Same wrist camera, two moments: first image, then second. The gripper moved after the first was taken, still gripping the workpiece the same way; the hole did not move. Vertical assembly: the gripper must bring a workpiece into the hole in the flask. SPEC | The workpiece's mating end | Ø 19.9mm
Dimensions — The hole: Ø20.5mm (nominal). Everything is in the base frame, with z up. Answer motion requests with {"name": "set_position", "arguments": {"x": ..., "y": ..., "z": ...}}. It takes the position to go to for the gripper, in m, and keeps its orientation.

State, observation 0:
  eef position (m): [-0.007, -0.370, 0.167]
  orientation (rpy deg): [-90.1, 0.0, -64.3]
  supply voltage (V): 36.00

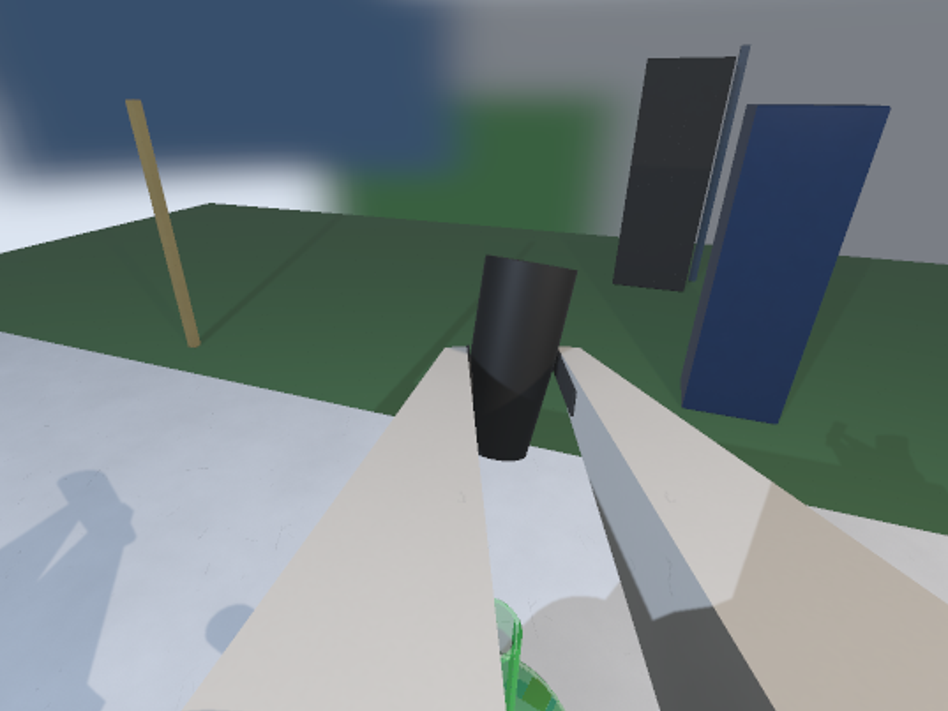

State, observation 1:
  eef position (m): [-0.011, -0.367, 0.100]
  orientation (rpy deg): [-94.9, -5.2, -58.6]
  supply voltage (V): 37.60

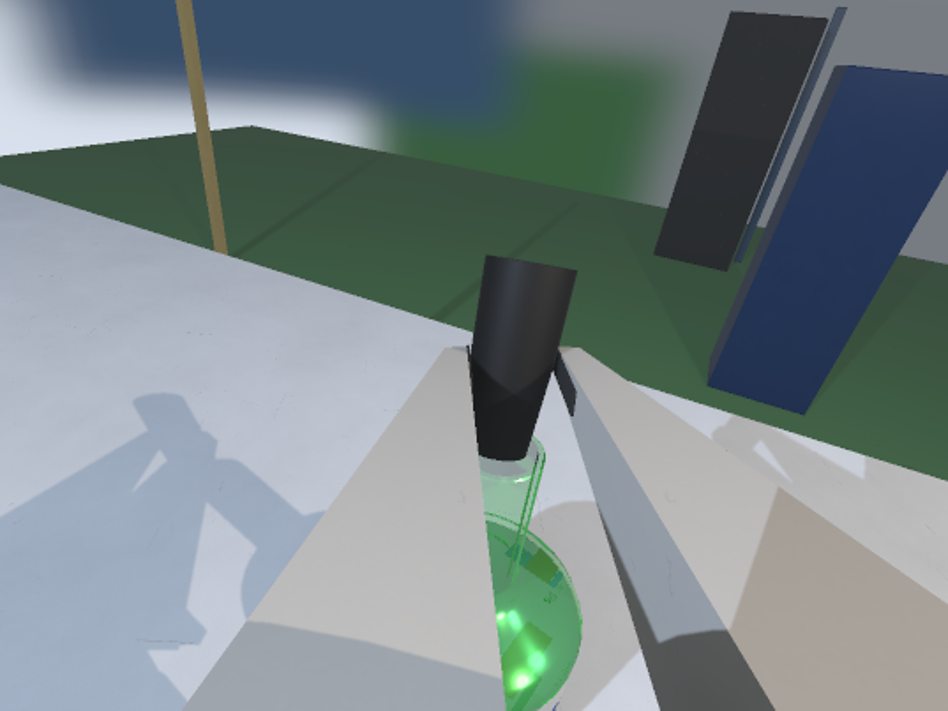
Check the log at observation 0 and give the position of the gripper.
[-0.007, -0.370, 0.167]
